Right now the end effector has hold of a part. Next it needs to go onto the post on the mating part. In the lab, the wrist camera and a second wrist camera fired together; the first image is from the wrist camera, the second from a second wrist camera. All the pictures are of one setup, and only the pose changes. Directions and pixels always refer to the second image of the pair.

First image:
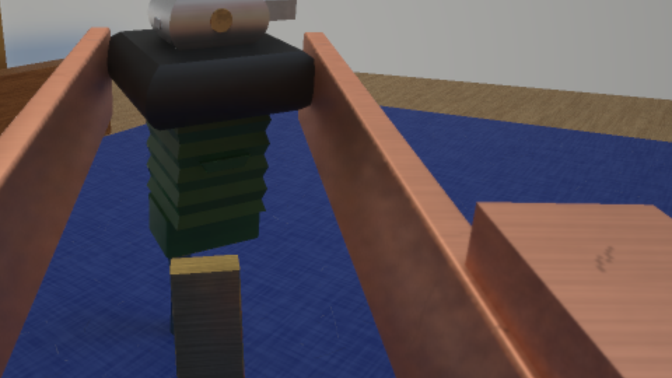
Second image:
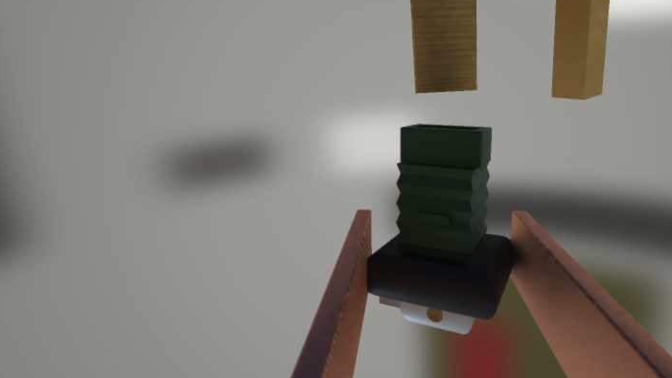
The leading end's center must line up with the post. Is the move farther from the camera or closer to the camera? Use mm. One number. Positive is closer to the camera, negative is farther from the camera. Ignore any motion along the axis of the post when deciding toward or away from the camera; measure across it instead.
-3.4
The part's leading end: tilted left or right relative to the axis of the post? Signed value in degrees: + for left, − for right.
-3
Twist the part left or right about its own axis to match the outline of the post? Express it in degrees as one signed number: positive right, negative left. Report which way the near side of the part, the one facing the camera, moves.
22
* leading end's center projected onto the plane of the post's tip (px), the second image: (445,91)
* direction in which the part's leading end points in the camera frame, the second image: [0.01, -0.99, -0.16]

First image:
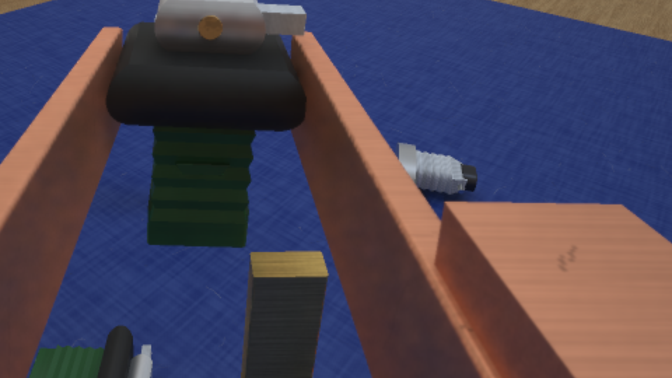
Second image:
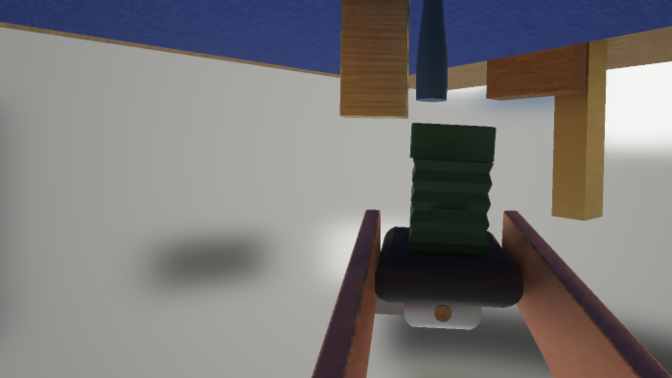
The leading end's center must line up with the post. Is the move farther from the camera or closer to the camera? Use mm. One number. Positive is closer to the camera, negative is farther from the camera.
10.3
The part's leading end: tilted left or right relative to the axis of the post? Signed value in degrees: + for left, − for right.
-2
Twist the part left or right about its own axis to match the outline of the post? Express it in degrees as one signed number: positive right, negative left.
-1
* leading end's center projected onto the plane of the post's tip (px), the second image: (452,121)
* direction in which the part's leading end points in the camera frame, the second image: [0.05, -0.99, -0.09]

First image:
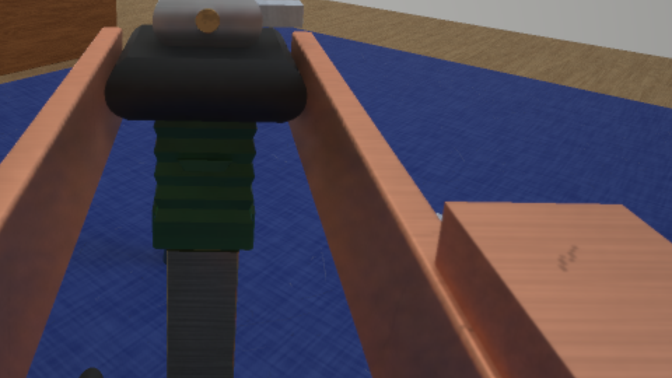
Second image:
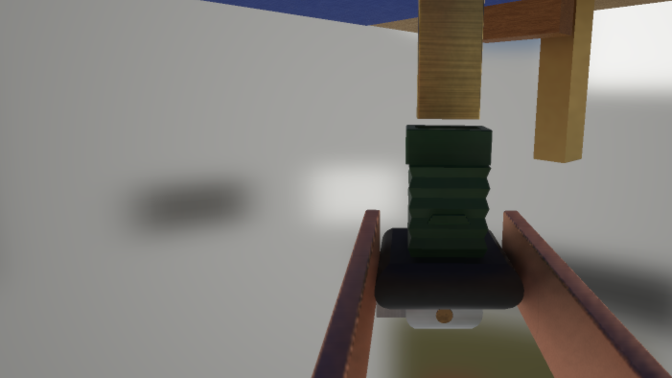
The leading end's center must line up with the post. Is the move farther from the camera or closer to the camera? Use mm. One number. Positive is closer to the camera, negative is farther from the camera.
0.0
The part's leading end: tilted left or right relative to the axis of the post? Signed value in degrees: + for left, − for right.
0
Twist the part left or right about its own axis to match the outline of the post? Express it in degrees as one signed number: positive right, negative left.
0
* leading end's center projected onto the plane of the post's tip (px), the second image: (447,118)
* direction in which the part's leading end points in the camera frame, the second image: [0.01, -0.99, -0.16]

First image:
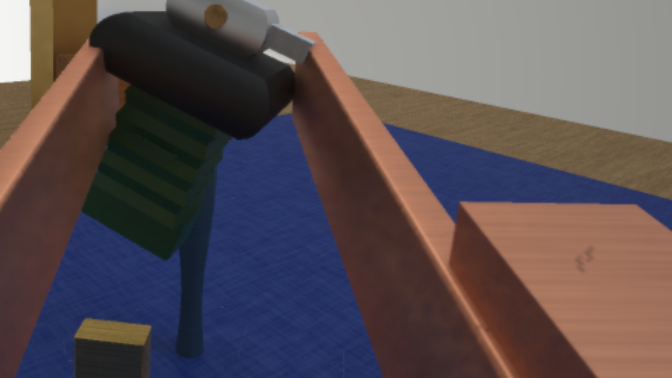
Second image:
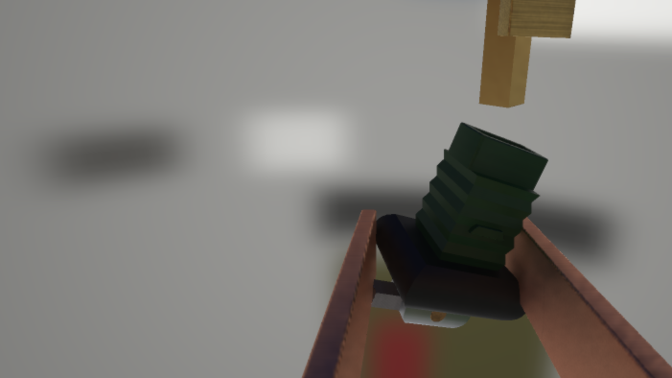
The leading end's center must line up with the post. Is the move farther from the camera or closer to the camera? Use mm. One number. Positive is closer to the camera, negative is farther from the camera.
-1.6
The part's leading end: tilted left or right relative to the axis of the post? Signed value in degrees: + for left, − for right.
-19
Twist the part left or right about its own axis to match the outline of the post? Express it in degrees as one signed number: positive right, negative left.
-10
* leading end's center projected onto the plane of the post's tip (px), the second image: (515,36)
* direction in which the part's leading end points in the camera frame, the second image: [0.38, -0.90, -0.20]
